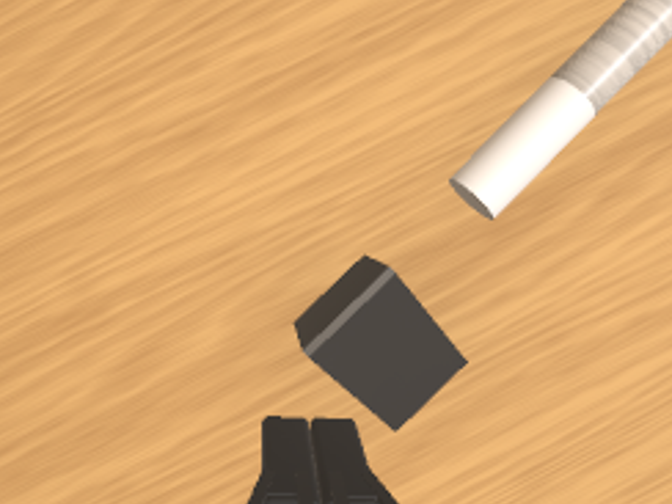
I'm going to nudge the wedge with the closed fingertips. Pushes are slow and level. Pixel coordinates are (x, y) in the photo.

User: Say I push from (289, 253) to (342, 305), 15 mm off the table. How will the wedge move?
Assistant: It slides along with almost no turn.
